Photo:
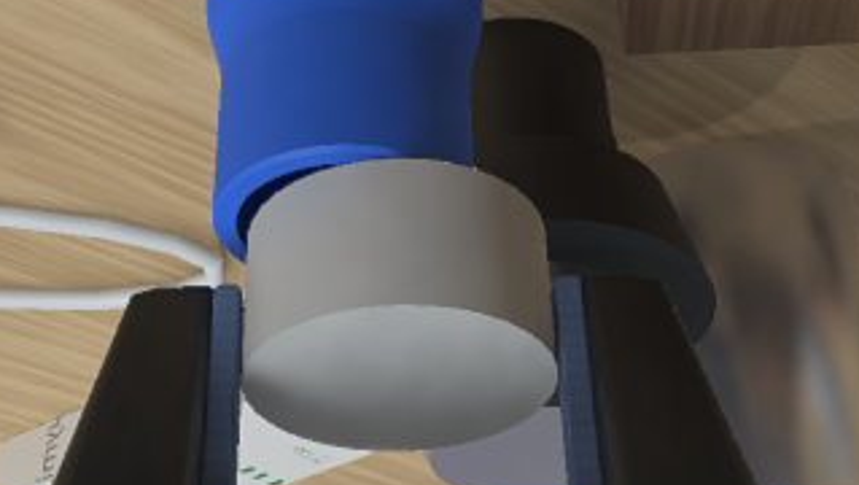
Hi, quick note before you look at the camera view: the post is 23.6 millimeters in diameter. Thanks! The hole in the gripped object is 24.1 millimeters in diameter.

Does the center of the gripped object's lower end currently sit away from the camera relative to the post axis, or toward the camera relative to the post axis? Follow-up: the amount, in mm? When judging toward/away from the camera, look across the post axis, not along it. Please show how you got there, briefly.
Leading end at [396, 240], post at [345, 225]
Gap along the axis ≈ 0.2 mm
Pushed straight on, it lands at [396, 239]
Its miss has a component of 14.5 px away from the camera
Scale that way ≈ 5.97 px/mm
Offset = 14.5 / 5.97 = 2.4 mm
=> Away, 2.4 mm
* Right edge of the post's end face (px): [471, 223]
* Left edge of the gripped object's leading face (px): [248, 242]
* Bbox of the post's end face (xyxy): [217, 152, 471, 289]
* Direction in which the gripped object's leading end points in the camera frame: [-0.03, -0.76, 0.65]
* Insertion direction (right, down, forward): [-0.03, -0.76, 0.65]
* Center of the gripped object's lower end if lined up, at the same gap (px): [345, 226]
